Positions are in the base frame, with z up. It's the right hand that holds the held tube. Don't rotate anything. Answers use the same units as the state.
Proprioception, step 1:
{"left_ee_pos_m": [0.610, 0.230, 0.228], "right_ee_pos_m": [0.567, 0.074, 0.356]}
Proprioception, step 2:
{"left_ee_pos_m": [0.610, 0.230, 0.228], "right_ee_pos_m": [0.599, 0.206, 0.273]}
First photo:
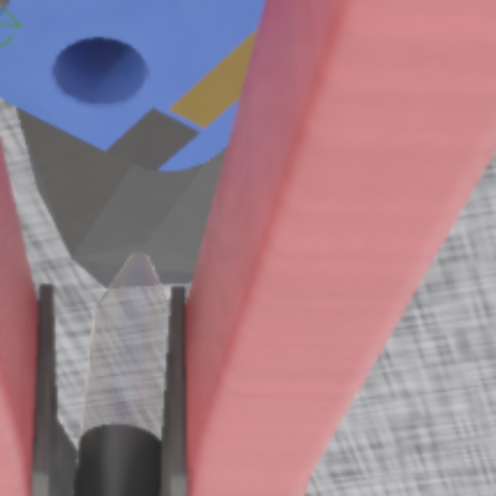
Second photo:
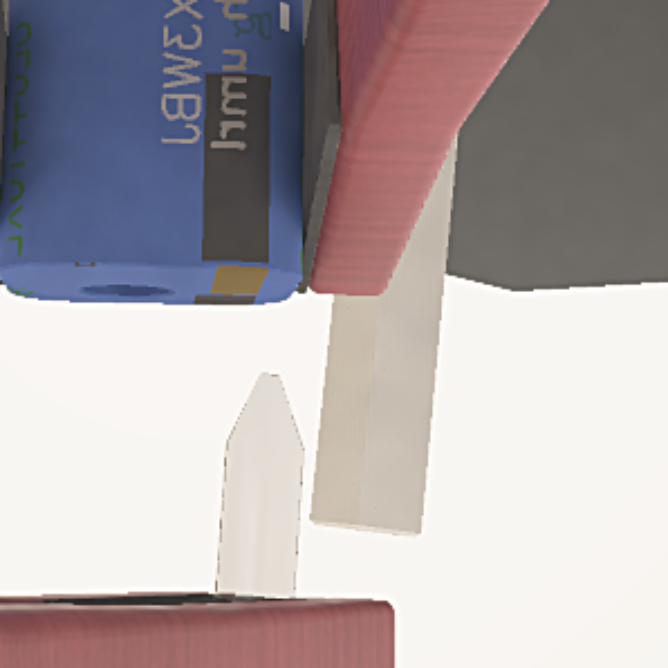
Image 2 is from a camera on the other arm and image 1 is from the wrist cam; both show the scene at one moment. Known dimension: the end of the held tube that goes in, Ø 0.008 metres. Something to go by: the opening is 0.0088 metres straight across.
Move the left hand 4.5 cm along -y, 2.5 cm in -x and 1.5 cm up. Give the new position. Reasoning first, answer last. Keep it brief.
Now at [0.610, 0.230, 0.228]
Move by [-0.025, -0.045, 0.015]
x: 0.610 - 0.025 = 0.585
y: 0.230 - 0.045 = 0.185
z: 0.228 + 0.015 = 0.243
Answer: [0.585, 0.185, 0.243]
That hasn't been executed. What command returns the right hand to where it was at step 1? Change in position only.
[-0.032, -0.132, 0.083]
